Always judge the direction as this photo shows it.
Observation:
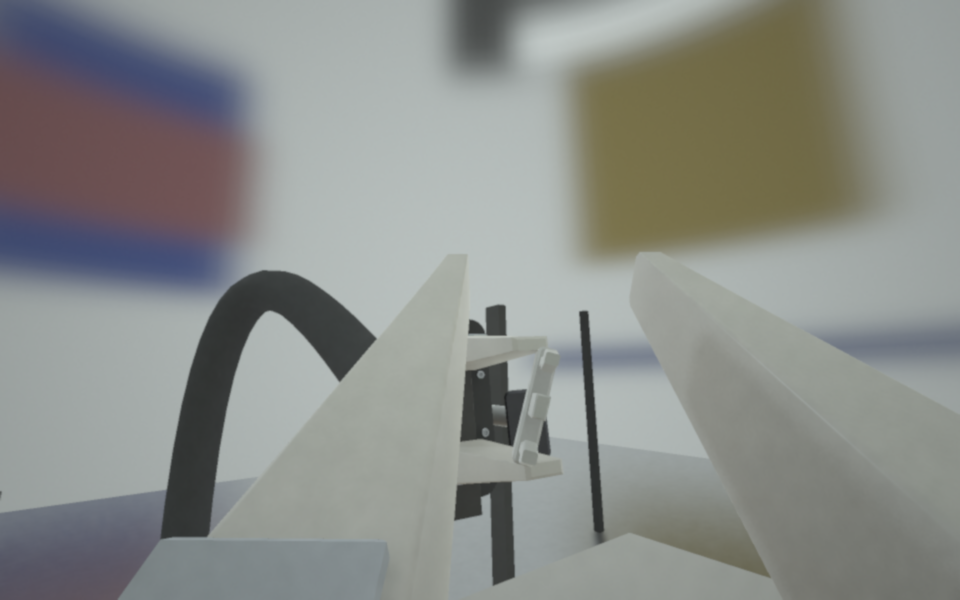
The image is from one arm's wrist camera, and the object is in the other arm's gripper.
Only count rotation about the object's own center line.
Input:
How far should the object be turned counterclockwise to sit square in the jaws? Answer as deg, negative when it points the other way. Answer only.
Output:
20
